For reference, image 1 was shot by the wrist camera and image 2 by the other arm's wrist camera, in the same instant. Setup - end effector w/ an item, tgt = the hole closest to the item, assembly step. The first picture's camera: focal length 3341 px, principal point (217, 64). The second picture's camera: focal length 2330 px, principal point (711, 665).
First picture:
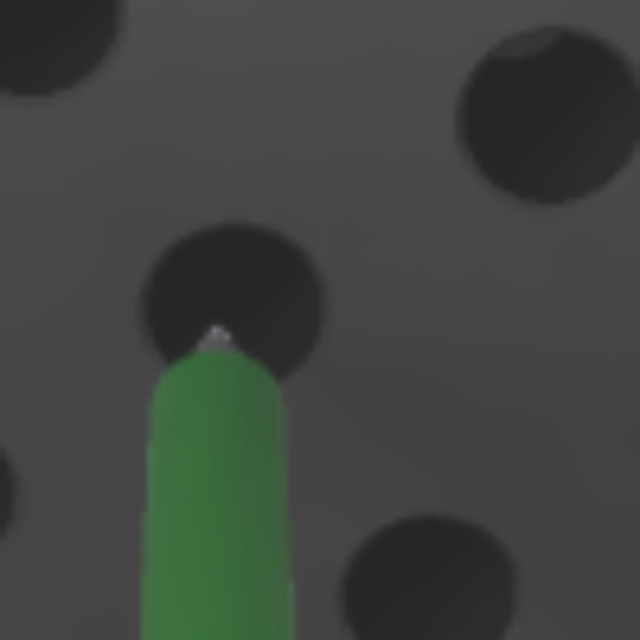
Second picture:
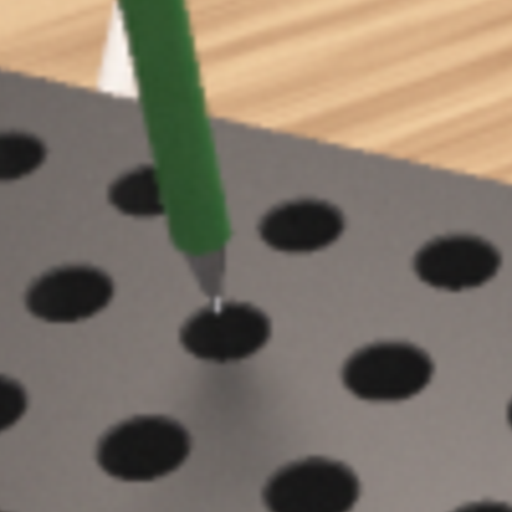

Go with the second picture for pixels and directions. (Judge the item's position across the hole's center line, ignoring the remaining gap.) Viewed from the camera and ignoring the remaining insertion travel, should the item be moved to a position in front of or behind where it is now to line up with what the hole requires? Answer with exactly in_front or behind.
in_front
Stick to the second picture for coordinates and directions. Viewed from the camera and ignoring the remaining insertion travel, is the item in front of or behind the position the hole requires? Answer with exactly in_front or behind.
behind
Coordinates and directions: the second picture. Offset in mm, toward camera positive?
-1 mm
